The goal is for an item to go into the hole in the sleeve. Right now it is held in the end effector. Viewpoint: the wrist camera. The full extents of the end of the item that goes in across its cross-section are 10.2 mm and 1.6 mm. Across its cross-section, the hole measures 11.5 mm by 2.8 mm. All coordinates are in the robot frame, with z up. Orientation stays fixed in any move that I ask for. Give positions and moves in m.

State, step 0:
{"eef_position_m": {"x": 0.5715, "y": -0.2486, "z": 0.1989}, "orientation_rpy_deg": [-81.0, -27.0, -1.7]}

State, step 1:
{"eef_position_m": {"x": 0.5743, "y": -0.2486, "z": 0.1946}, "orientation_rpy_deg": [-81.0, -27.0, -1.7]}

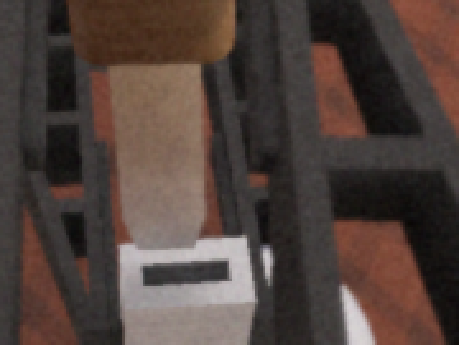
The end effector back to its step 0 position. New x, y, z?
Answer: {"x": 0.5715, "y": -0.2486, "z": 0.1989}
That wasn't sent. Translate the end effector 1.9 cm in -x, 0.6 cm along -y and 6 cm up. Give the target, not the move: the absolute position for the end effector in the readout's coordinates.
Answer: {"x": 0.5553, "y": -0.2546, "z": 0.2546}
